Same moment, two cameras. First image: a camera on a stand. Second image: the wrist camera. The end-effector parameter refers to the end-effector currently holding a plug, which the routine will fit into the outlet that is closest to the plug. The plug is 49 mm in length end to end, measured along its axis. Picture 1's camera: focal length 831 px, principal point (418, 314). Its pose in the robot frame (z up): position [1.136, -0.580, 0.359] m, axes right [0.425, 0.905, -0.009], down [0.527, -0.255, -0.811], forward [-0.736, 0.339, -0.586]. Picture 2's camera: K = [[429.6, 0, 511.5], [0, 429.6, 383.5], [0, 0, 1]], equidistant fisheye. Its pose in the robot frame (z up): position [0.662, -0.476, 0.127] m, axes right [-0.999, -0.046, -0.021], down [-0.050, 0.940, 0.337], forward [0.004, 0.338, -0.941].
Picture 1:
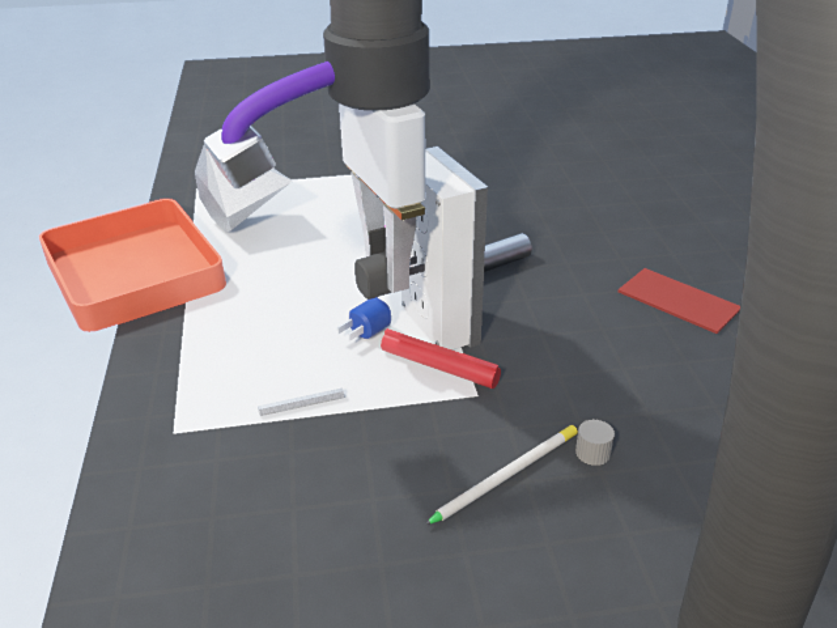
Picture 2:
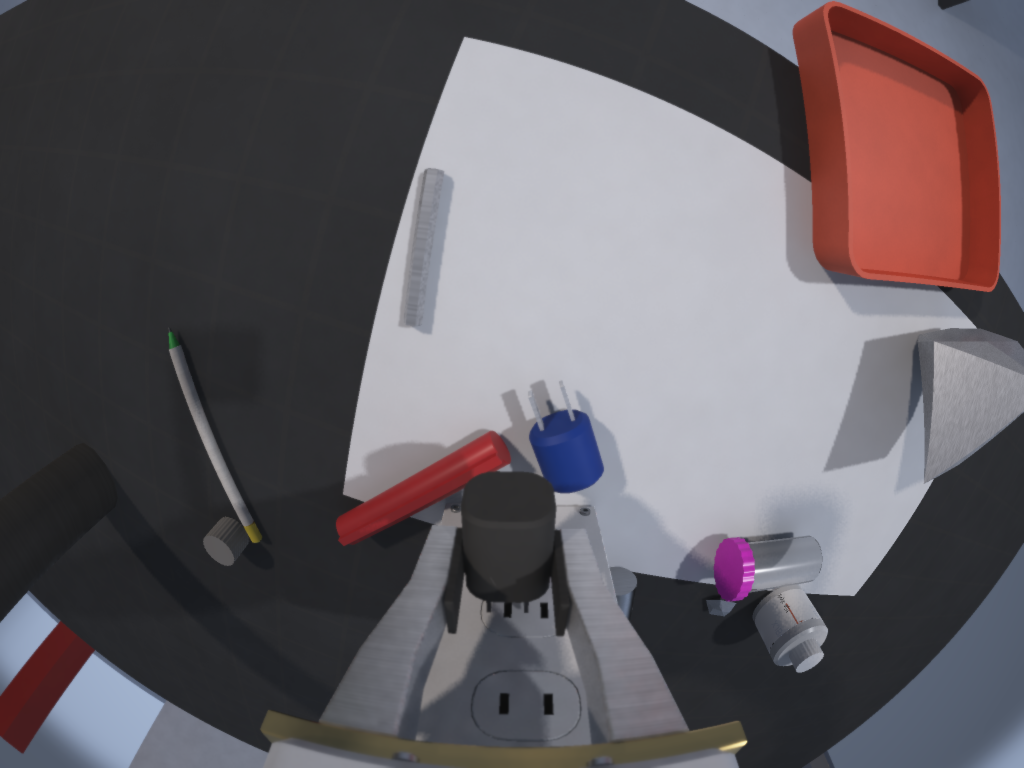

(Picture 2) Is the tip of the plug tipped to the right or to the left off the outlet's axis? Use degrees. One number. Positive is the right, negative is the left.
0
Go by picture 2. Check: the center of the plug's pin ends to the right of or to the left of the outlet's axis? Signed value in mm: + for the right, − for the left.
-6.5
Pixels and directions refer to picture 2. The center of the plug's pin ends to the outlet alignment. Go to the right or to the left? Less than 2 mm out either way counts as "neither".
right
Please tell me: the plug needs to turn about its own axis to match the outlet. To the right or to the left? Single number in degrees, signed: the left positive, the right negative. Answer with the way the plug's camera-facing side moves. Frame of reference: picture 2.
1
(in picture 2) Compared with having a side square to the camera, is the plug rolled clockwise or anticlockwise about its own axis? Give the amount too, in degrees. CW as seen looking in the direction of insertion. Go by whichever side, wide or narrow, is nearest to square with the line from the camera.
0 deg
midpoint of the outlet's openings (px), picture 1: (418, 258)
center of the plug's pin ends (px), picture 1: (421, 263)
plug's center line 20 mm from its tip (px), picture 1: (396, 270)
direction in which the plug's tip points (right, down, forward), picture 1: [0.89, -0.27, 0.36]
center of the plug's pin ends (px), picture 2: (507, 606)
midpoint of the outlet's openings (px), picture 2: (526, 610)
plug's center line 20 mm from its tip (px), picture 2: (508, 567)
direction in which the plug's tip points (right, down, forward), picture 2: [-0.01, 0.94, 0.34]
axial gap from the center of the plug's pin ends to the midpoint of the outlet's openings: 1.2 mm
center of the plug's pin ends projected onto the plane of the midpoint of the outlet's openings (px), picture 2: (507, 609)
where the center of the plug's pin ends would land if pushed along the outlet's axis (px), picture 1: (422, 262)
